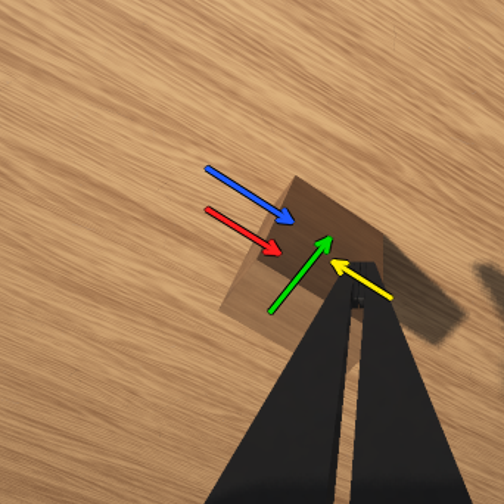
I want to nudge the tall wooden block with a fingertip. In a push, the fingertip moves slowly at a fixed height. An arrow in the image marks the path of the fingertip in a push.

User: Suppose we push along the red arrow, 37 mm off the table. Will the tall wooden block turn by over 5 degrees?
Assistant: Yes.
